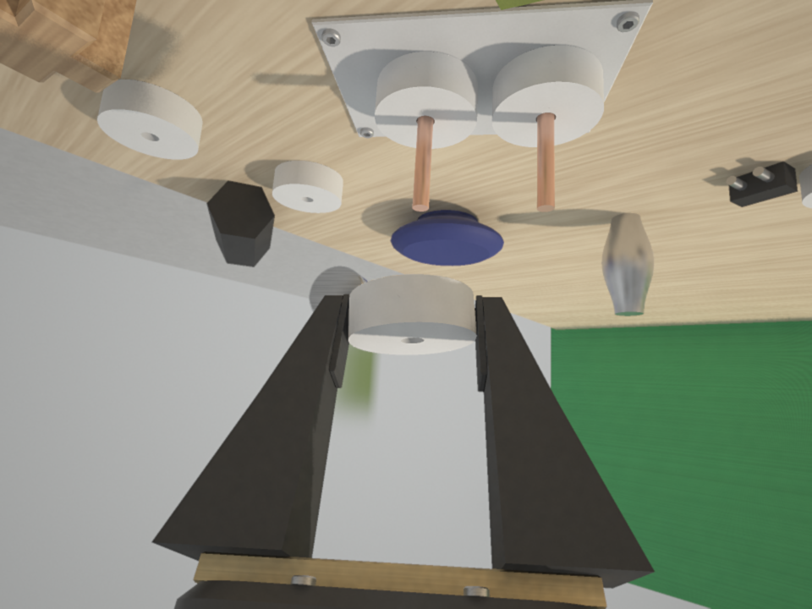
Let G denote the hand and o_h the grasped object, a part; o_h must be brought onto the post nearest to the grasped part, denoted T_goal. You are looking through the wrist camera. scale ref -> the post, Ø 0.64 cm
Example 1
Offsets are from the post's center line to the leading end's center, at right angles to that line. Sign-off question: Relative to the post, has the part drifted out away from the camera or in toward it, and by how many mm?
In toward the camera, 16.3 mm
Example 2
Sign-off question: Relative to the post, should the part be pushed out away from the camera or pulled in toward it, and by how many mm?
Out away from the camera, 16.3 mm
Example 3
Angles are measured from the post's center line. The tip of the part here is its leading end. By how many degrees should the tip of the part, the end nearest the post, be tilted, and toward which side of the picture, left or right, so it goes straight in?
5° to the right
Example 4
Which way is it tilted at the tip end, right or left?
left
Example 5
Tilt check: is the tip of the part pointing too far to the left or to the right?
left
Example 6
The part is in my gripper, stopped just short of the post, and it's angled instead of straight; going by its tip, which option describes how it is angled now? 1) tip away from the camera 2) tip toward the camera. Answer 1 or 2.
1
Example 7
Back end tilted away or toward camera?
toward
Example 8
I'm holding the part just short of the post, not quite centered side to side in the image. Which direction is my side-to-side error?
Leftward.
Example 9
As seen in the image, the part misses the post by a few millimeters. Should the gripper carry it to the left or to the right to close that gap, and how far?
To the right, 1.4 mm
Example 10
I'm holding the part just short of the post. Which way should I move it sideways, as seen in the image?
Right.
